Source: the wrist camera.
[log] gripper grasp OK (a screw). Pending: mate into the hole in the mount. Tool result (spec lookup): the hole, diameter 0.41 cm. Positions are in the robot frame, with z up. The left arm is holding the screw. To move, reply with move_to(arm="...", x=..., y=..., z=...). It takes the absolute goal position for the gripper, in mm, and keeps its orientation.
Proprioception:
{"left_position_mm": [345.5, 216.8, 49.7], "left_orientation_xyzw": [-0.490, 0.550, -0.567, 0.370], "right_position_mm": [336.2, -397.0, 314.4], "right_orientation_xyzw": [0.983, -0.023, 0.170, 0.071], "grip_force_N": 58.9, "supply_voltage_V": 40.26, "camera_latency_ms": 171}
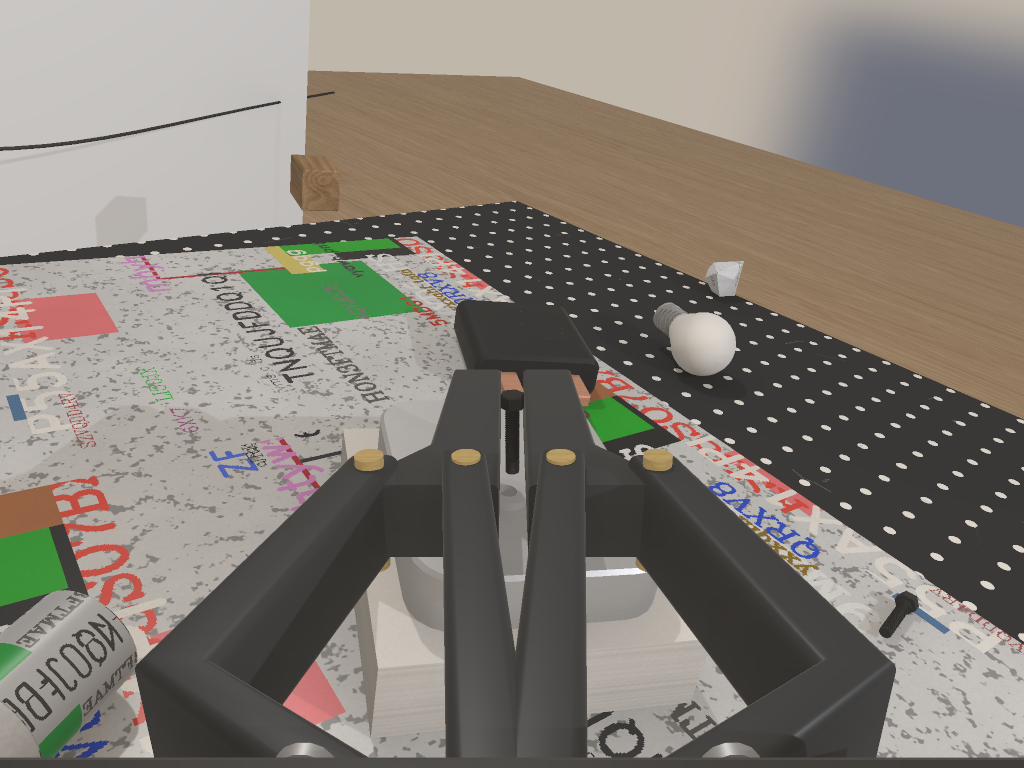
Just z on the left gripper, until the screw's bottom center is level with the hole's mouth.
move_to(arm="left", x=345.5, y=216.8, z=45.9)
